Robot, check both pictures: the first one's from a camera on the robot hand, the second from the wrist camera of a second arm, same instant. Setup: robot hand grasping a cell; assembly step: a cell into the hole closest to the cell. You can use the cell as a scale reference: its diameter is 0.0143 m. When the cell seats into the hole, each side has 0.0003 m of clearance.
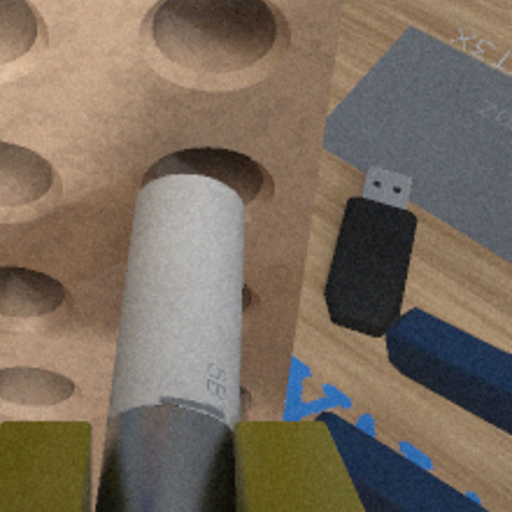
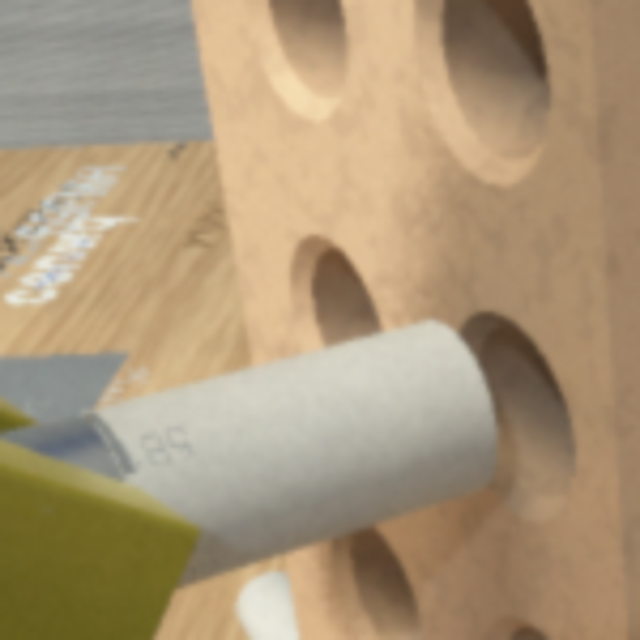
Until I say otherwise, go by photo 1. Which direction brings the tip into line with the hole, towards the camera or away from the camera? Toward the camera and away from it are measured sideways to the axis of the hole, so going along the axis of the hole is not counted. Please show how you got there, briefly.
Photo 1: tip at (189, 206), hole at (207, 190)
Photo 2: tip at (455, 405), hole at (511, 418)
Let g be the gap along the axis, d the offset away from photo 1's camera, and s the offset to the right in photo 1
s ≈ -2.3 mm
In photo 1 it looks 2.1 mm out along the axis: 0.8 g + 0.59 d + 0.01 s = 2.1
In photo 2 it looks -2.4 mm across the axis (down is positive): 0.9 d + 0.44 s = -2.4
Solving: g = 3.8 mm, d = -1.5 mm
=> Away

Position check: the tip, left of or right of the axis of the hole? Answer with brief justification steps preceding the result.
Tip at (189, 206), hole at (207, 190)
Gap along the axis ≈ 3.7 mm
Pushed straight in, it lands at (190, 182)
Its miss has a component of 17.6 px left
Scale that way ≈ 7.49 px/mm
Offset = 17.6 / 7.49 = 2.3 mm
=> Left

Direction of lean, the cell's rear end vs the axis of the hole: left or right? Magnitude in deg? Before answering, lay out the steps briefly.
Tip at (189, 206)
30 mm back along its center line: (171, 444)
If it were straight, that would be at (185, 445)
The difference has a component of 14.2 px left
At about 9.36 px/mm, that's 14.2 / 9.36 = 1.5 mm
Its rear end leans asin(1.5 / 30) = 3° that way, so its tip points right
=> 3° left

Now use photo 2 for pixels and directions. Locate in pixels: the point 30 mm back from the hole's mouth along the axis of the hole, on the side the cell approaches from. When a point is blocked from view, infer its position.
(173, 532)

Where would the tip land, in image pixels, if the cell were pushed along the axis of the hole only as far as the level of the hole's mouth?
(493, 393)

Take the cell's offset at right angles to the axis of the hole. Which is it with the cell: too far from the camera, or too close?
Too far from the camera, 1.5 mm.

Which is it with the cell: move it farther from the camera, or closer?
Move it closer to the camera, 1.5 mm.
